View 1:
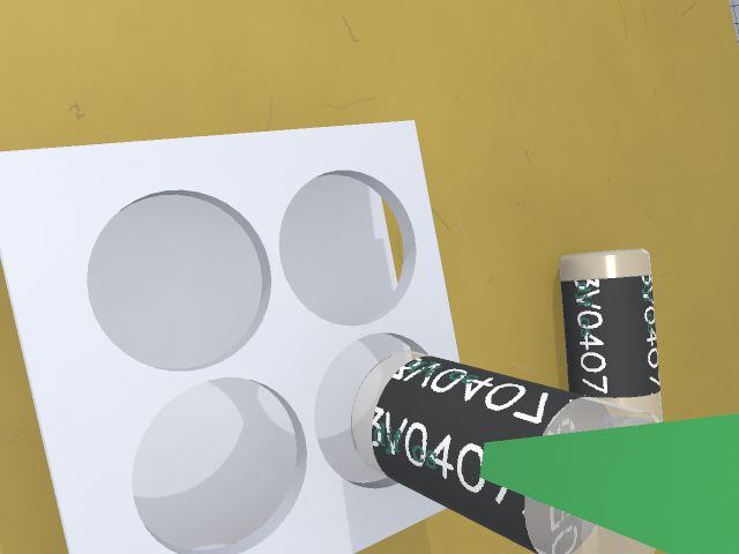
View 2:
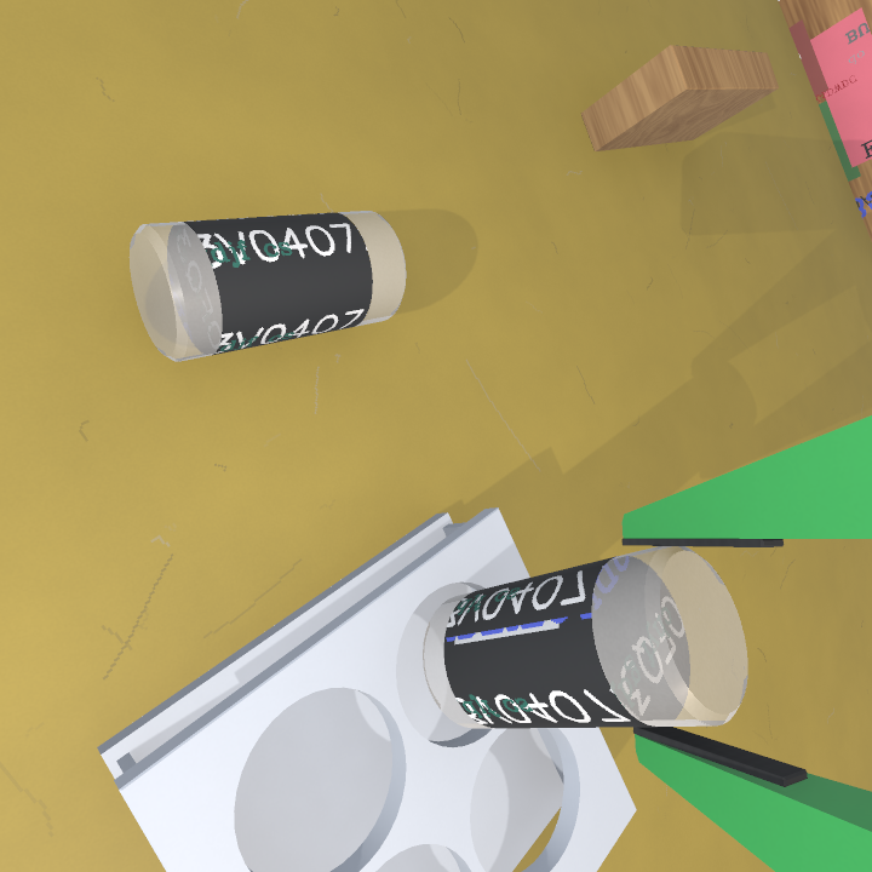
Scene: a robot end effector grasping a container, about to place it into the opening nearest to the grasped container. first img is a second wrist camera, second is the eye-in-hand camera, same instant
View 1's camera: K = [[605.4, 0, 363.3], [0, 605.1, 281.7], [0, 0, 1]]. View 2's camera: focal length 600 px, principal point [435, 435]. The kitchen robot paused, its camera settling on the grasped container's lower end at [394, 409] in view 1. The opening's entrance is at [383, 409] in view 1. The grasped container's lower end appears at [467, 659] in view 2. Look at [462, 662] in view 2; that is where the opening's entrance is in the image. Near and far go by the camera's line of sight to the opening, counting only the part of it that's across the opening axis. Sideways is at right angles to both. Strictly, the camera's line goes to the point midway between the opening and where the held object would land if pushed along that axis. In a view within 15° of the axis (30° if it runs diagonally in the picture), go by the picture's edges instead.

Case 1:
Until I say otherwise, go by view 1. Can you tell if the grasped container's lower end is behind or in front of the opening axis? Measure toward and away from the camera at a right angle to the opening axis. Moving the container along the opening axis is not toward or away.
Behind
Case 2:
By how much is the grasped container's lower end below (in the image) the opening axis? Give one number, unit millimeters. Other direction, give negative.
-0.8
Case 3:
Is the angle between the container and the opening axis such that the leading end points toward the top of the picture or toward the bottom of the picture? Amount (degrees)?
Up, 4.7°
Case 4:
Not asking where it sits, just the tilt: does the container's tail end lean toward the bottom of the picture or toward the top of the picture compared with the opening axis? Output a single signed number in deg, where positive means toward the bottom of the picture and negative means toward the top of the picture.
4.7
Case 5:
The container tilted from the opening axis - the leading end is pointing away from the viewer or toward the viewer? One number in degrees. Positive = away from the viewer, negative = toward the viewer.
-11.4
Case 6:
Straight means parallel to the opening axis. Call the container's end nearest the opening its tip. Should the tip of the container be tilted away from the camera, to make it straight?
Yes
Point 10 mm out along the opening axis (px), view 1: [402, 414]
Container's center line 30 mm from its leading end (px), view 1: [474, 439]
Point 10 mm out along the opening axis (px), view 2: [484, 667]
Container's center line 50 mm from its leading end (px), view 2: [613, 640]
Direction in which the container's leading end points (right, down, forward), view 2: [-0.63, 0.35, 0.70]
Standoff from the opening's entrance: 3.5 mm
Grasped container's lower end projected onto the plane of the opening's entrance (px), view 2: [459, 657]
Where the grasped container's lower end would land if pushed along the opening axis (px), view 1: [387, 407]
